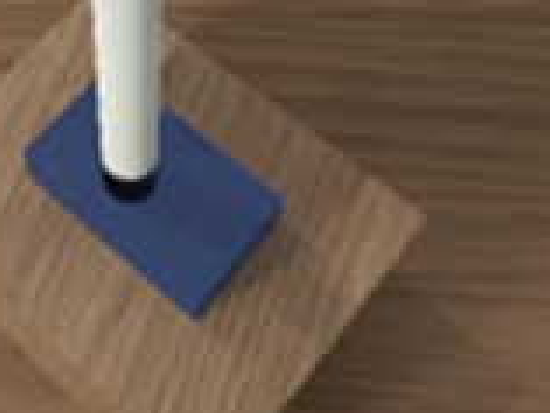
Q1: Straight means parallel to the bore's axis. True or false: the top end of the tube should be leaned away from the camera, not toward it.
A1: False
